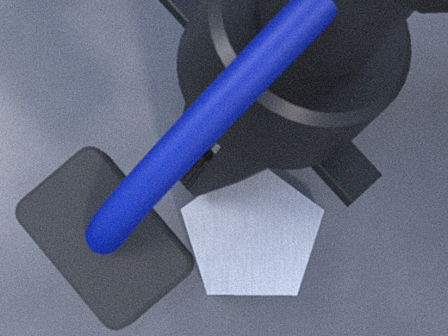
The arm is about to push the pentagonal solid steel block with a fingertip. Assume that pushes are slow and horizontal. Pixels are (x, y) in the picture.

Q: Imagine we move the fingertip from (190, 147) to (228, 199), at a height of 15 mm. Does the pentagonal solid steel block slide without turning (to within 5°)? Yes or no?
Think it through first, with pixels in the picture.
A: In the picture, it goes mostly down.
The center of mass is at (251, 234).
The push's line passes through the center of mass.
Pushing down, through the center of mass, slides it with almost no turn.
Answer: Yes
